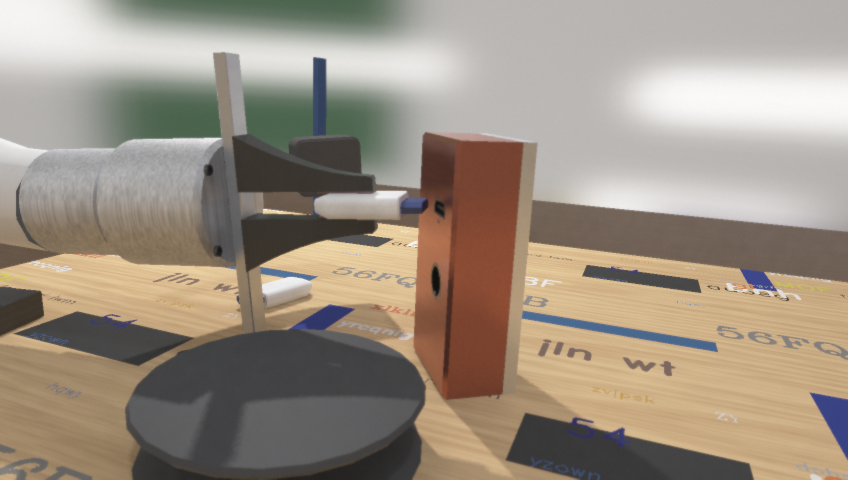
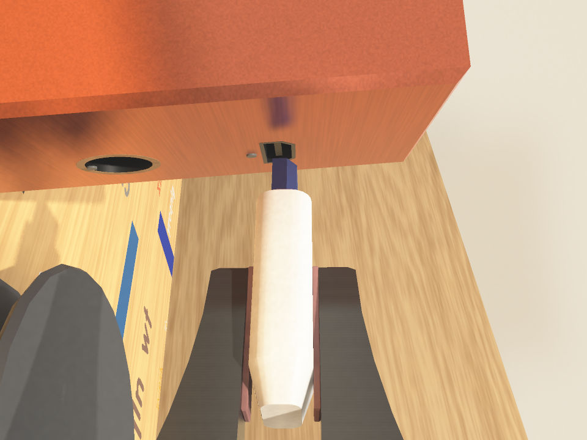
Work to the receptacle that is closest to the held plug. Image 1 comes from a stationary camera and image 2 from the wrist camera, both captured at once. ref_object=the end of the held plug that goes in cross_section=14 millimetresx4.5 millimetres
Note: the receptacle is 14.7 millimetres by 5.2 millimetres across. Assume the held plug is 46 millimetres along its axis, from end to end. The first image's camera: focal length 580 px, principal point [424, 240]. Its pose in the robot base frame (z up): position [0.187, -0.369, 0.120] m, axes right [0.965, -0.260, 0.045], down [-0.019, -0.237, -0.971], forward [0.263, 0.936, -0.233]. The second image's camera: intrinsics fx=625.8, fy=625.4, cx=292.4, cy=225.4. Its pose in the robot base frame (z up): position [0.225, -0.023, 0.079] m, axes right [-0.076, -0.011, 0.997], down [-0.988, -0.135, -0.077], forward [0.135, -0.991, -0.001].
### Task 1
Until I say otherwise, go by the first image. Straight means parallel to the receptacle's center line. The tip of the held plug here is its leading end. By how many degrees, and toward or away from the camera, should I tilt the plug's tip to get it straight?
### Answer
27 degrees, away from the camera.
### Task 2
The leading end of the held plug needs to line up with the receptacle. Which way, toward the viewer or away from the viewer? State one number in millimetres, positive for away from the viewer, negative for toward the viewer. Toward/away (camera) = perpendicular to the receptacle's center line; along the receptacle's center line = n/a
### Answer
-1
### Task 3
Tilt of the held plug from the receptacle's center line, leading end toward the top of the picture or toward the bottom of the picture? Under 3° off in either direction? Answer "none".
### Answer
none
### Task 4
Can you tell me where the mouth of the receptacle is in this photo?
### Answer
[439, 208]
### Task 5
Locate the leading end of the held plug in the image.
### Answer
[425, 205]
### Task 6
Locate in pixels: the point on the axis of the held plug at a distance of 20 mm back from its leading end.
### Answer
[378, 204]
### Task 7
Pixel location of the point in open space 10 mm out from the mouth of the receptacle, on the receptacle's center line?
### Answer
[416, 208]
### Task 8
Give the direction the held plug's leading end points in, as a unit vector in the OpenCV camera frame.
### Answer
[0.98, 0.02, -0.20]
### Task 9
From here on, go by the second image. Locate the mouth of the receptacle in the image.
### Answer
[278, 152]
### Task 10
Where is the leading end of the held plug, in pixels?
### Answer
[286, 180]
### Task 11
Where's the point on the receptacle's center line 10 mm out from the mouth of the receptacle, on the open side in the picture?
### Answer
[282, 202]
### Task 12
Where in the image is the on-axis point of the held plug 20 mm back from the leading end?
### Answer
[284, 269]
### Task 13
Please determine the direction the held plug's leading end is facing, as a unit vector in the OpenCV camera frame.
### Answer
[0.01, -0.83, 0.56]
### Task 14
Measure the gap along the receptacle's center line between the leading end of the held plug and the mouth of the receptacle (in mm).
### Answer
6 mm
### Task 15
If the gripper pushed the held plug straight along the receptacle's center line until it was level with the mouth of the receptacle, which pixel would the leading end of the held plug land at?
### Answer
[283, 151]
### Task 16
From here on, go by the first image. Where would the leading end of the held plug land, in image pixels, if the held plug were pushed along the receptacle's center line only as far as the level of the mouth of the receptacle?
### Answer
[439, 205]
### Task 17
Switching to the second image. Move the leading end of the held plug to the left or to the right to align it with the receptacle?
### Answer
Left
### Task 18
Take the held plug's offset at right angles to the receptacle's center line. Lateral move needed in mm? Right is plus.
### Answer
-1 mm
